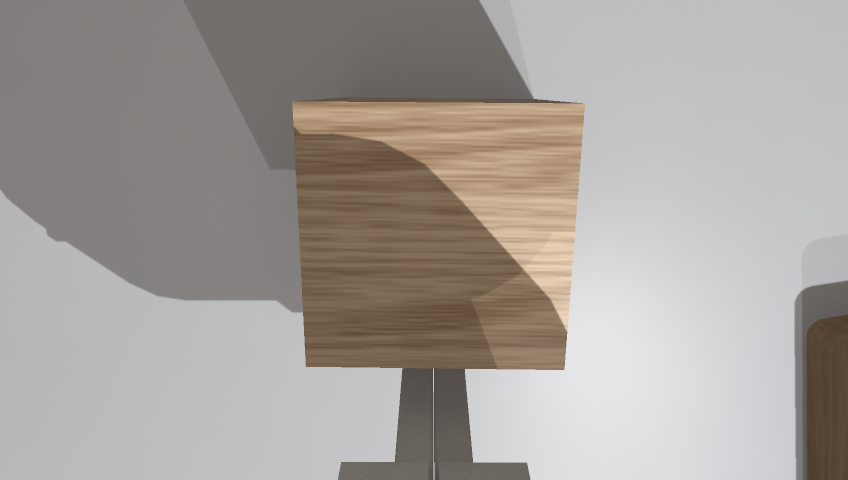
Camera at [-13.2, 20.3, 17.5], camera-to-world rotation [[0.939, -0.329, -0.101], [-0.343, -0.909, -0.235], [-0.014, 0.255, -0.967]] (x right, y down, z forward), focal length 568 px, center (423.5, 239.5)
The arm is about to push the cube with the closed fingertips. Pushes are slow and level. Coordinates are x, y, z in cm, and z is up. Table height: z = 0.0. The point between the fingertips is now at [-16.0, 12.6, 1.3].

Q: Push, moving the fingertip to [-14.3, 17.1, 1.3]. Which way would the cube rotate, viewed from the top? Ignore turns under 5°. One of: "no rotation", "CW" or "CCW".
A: no rotation
